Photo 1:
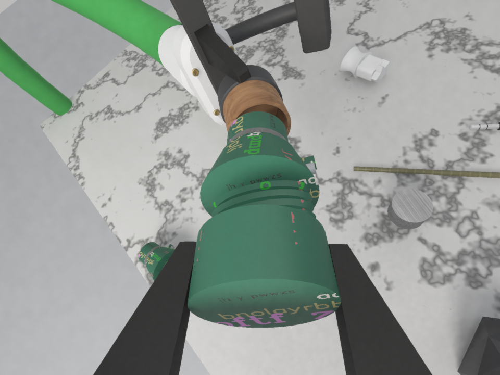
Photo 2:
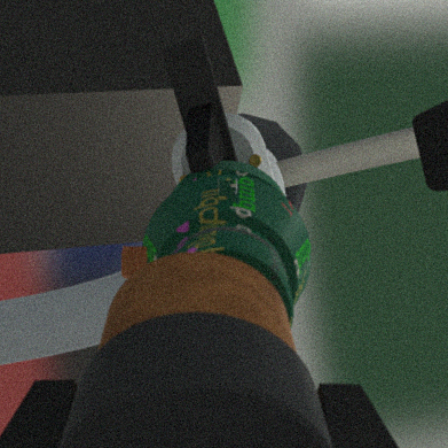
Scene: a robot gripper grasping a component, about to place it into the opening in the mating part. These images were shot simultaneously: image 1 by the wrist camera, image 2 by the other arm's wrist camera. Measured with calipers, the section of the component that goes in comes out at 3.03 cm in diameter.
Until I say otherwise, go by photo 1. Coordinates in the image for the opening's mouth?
(260, 130)
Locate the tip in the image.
(257, 135)
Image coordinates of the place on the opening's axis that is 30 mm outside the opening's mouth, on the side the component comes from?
(273, 167)
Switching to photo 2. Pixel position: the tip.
(222, 314)
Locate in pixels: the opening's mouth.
(197, 333)
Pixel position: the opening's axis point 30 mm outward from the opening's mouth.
(197, 263)
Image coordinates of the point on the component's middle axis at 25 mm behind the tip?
(224, 277)
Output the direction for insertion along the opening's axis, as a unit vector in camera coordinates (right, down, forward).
[-0.02, 0.43, -0.90]
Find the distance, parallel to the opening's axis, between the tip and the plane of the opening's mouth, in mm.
10.6 mm
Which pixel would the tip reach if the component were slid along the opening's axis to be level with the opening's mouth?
(224, 343)
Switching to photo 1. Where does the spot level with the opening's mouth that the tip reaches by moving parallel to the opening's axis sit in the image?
(253, 124)
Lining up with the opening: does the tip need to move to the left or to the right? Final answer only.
Right
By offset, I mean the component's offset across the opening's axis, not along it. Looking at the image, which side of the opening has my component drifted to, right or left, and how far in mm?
Left, 2.4 mm
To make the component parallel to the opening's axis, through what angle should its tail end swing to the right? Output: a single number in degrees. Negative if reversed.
10
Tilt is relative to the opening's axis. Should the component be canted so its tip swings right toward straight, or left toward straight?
Left
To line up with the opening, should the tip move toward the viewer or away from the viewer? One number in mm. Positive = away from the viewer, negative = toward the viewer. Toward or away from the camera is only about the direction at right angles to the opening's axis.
5.4
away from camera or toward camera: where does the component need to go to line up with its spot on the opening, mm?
away from camera, 5.4 mm
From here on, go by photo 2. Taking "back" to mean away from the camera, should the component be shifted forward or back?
forward
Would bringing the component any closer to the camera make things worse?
No
